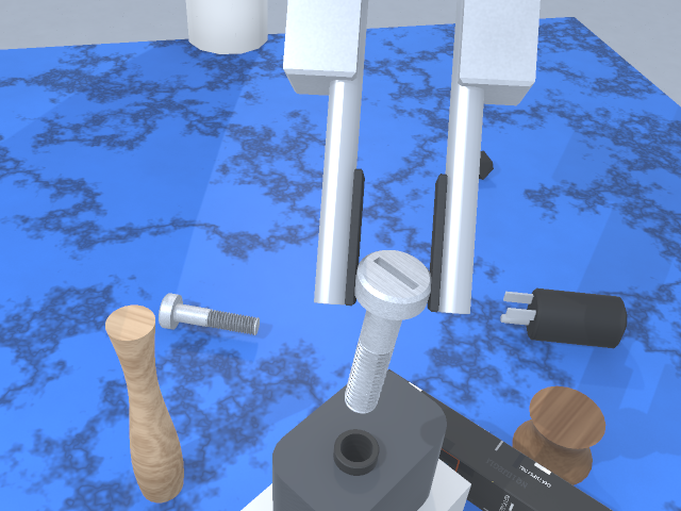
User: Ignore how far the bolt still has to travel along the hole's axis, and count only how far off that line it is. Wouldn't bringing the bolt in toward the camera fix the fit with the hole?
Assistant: No
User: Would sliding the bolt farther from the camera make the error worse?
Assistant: No
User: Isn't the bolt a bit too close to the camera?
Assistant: Yes
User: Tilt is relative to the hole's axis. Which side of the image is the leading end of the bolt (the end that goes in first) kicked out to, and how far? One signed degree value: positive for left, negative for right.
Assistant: 5°
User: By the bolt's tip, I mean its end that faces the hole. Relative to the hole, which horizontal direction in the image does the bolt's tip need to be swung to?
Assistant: Right
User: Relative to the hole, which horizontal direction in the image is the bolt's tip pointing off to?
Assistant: Left
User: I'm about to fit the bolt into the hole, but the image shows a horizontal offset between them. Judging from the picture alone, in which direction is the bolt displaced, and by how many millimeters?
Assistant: Left, 1 mm.
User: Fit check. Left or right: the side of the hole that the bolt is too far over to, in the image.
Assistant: Left
